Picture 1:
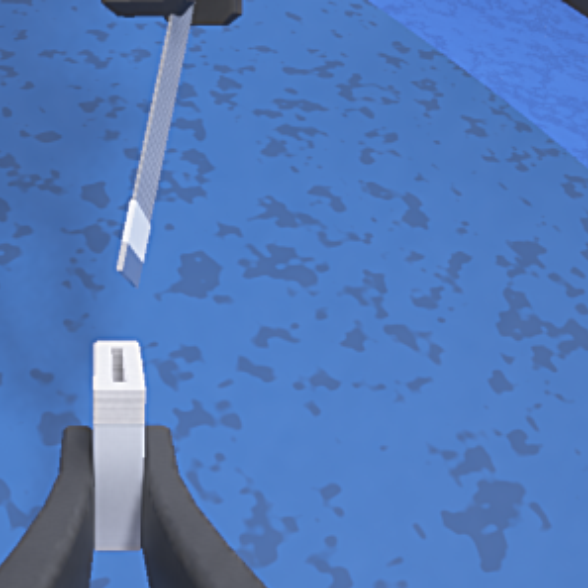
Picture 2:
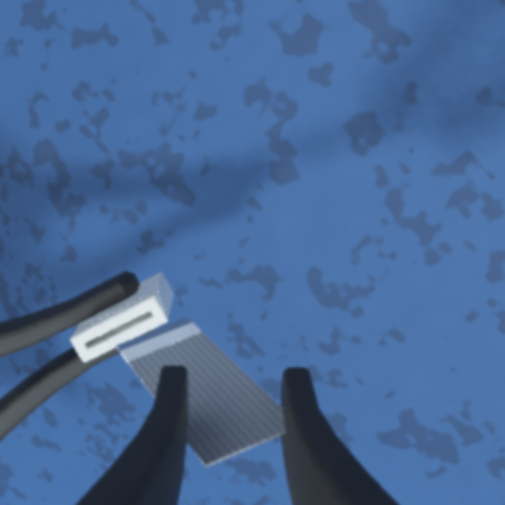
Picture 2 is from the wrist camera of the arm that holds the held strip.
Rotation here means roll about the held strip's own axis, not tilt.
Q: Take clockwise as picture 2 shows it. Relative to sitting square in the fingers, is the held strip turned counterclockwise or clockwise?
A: Counterclockwise
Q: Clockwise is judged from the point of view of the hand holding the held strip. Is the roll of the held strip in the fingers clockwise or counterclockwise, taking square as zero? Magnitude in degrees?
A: 16° counterclockwise
